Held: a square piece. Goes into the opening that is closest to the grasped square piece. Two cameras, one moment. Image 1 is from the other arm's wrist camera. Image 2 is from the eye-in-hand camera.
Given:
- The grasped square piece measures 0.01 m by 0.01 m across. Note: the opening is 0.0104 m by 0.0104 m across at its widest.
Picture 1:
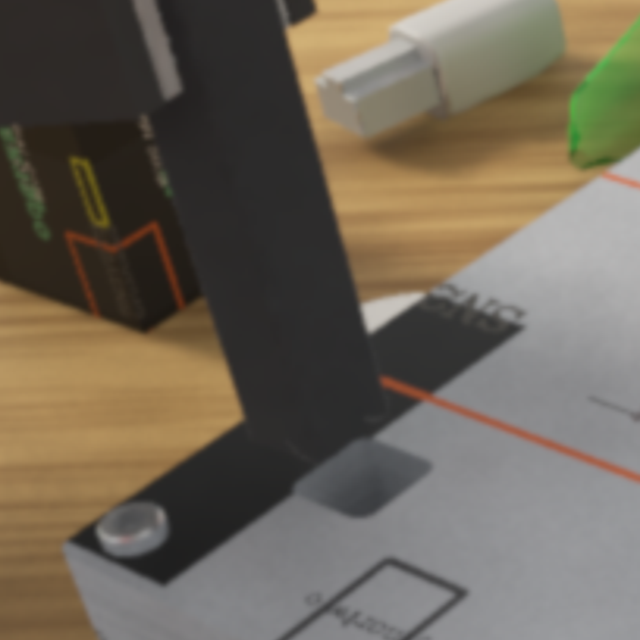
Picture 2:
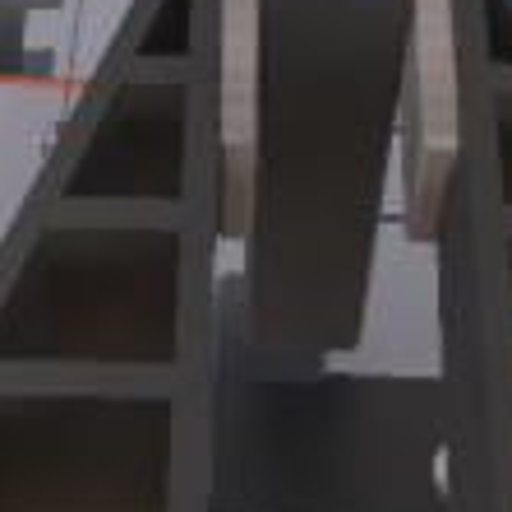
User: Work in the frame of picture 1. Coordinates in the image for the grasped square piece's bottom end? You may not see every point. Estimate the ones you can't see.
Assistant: (319, 423)
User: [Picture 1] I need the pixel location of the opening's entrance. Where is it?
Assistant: (363, 477)
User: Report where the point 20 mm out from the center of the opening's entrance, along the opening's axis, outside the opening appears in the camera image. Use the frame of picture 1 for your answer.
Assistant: (311, 297)
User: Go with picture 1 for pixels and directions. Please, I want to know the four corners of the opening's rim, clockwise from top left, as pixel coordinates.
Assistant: (286, 490), (363, 434), (440, 465), (362, 522)
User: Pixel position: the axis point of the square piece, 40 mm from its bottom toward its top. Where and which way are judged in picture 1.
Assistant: (199, 18)
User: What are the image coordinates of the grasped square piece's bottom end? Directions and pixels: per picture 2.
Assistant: (302, 296)
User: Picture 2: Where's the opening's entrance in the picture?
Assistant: (271, 326)
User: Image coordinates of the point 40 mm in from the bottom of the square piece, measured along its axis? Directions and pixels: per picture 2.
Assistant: (328, 26)
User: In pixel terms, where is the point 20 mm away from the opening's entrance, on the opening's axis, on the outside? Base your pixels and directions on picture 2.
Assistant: (279, 214)
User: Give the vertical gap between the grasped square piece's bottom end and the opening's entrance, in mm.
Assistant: 7.5 mm
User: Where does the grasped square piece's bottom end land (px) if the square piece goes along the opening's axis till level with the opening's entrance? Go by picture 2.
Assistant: (298, 335)
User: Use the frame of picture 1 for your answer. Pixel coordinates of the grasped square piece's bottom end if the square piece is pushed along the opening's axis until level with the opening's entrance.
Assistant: (339, 488)
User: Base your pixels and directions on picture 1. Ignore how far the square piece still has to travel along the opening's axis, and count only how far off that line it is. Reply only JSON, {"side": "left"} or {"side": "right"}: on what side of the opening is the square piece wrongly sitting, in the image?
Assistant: {"side": "left"}
